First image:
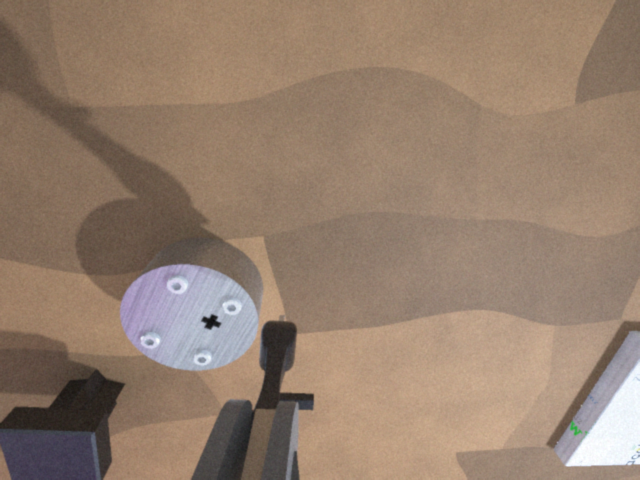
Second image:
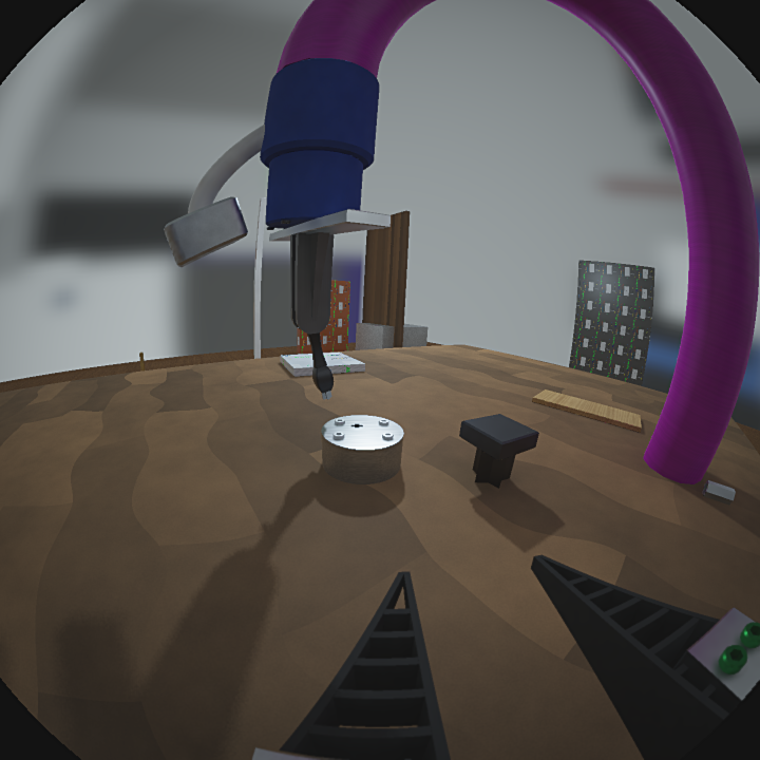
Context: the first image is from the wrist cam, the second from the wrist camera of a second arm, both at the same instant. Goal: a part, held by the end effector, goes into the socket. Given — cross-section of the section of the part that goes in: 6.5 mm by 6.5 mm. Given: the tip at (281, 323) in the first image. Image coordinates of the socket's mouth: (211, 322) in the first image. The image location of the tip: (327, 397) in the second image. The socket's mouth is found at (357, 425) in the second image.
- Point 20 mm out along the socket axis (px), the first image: (197, 360)
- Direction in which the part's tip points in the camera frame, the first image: [-0.08, -0.19, 0.98]
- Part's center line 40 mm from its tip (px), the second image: (315, 343)
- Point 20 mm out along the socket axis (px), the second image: (357, 396)
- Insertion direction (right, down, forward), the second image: [-0.05, 0.97, 0.26]
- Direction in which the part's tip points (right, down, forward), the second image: [0.13, 0.91, 0.40]
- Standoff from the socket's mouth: 12 mm
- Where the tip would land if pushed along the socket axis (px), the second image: (327, 413)
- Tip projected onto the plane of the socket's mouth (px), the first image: (282, 303)
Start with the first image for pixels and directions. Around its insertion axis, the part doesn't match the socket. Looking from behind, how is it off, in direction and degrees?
Counter-clockwise by 24.2°
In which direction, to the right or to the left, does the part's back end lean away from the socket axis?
Left
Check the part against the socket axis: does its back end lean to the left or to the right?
Left
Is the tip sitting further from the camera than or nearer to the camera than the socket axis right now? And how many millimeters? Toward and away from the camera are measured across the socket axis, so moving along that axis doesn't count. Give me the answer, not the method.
Nearer, 14 mm
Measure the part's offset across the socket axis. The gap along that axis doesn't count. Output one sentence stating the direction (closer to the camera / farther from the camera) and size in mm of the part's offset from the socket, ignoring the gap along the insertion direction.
The part is 14 mm closer to the camera.
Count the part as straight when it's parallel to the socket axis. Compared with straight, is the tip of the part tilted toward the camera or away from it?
The tip is tilted 13.0° away from the camera.
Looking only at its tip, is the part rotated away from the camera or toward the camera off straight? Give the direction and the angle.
Away from the camera, 13.0°
